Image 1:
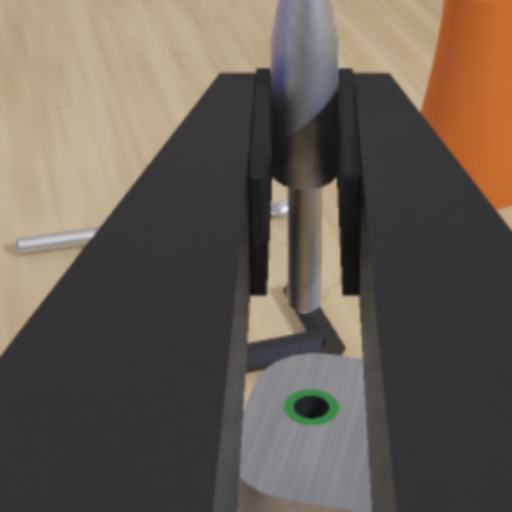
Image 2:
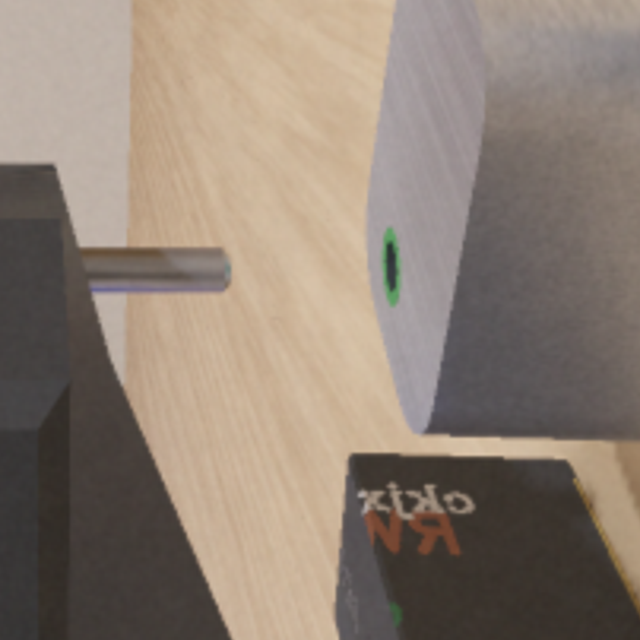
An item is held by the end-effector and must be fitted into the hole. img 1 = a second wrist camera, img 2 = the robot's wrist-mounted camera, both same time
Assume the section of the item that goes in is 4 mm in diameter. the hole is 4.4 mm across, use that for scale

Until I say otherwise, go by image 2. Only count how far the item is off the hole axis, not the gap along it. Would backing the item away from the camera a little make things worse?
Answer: Yes
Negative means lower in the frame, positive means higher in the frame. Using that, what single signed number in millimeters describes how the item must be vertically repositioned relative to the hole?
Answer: +1 mm
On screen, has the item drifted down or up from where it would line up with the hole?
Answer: Down
